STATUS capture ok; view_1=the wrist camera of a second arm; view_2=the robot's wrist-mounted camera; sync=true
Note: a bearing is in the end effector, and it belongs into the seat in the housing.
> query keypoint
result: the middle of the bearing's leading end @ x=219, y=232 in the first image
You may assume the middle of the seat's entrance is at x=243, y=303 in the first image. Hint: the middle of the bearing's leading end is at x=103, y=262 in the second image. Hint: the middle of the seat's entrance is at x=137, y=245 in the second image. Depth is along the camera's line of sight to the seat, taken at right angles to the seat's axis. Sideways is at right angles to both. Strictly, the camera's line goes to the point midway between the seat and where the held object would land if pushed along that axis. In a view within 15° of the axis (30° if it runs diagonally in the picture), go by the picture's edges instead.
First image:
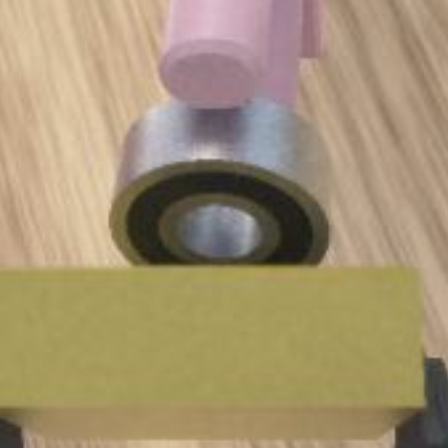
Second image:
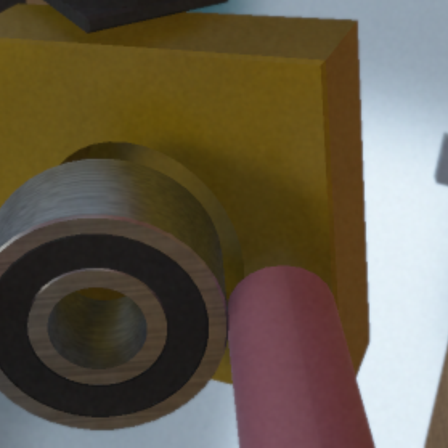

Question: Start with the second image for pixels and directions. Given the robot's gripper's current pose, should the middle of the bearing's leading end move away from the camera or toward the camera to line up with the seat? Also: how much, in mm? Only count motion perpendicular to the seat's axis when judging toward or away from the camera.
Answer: away, 3 mm
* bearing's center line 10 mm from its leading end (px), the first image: x=224, y=177
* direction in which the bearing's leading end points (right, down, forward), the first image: [-0.07, 0.71, -0.70]
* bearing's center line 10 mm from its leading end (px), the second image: x=98, y=314
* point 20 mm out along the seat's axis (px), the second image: x=63, y=331
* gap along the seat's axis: 10 mm
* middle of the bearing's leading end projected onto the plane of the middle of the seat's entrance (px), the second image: x=138, y=224
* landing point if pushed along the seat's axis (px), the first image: x=218, y=304
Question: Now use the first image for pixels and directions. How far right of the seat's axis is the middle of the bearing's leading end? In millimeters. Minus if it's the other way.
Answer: -3
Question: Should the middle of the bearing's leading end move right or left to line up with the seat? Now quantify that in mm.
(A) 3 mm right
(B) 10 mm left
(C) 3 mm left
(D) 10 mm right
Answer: A
